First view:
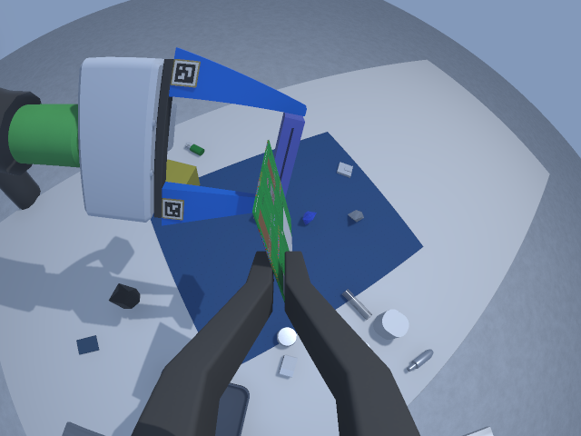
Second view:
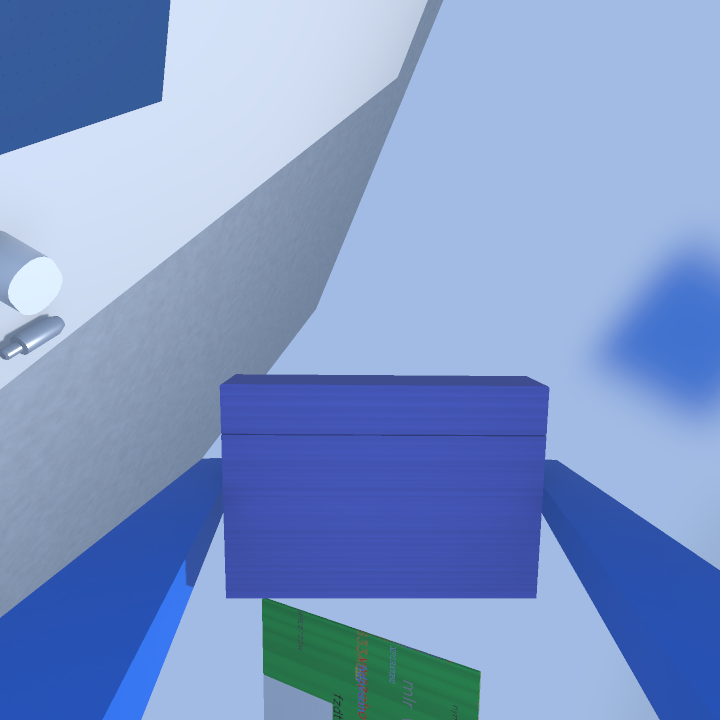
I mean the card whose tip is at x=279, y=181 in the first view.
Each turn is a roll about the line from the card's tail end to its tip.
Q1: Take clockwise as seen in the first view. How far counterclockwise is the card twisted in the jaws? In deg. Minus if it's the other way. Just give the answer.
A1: 14
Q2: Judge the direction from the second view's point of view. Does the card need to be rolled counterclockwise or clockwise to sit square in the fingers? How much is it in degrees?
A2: Counterclockwise, 14°
